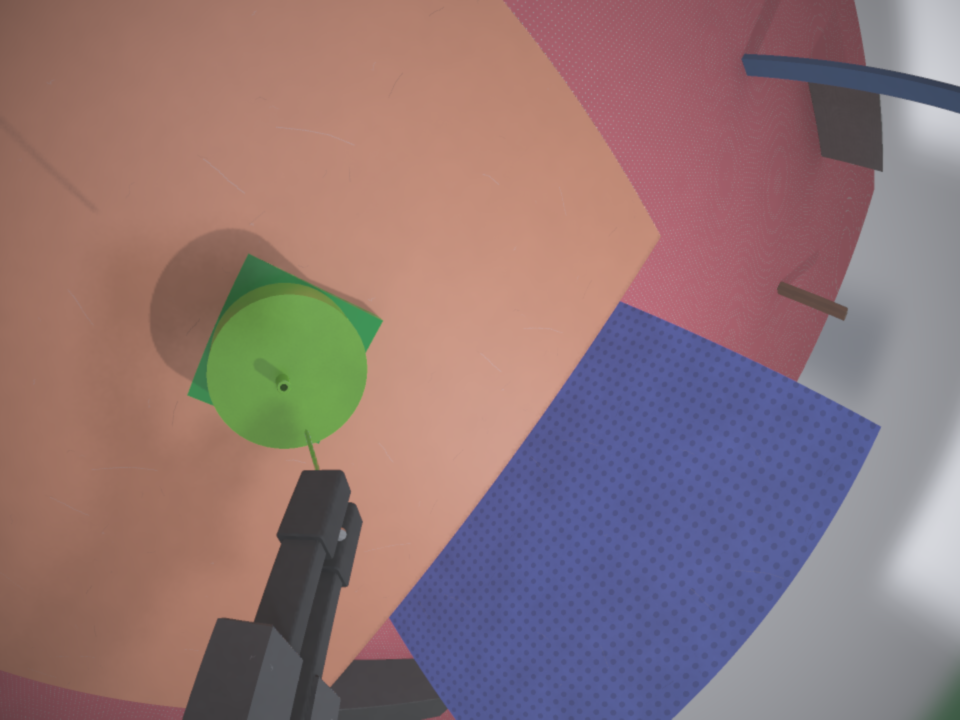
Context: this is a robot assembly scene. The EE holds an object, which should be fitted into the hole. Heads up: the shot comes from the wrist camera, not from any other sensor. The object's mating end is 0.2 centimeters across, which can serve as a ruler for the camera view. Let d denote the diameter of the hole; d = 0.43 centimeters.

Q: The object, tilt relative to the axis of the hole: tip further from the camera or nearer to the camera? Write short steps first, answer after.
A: Tip at (305, 429)
30 mm back along its center line: (315, 464)
If it were straight, that would be at (317, 467)
The difference has a component of 3.9 px nearer to the camera
At about 2.23 px/mm, that's 3.9 / 2.23 = 1.7 mm
Its tail end leans asin(1.7 / 30) = 3° that way, so its tip points further from the camera
=> Further

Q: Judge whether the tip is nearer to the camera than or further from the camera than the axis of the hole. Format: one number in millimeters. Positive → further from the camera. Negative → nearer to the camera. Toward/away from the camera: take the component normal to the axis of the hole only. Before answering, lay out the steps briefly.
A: Tip at (305, 429), hole at (283, 387)
Gap along the axis ≈ 48.5 mm
Pushed straight in, it lands at (293, 384)
Its miss has a component of 1.1 px nearer to the camera
Scale that way ≈ 1.76 px/mm
Offset = 1.1 / 1.76 = 0.6 mm
=> -0.6

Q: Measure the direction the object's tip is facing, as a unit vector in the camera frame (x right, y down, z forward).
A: [-0.46, -0.30, 0.84]
